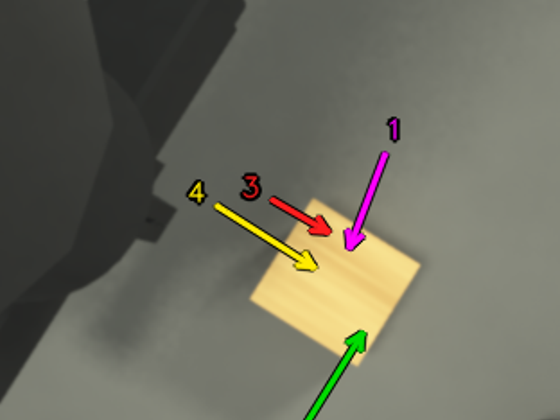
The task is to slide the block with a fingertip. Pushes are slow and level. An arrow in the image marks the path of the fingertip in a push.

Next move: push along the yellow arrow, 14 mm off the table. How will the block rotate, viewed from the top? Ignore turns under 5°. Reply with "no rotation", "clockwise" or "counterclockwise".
no rotation
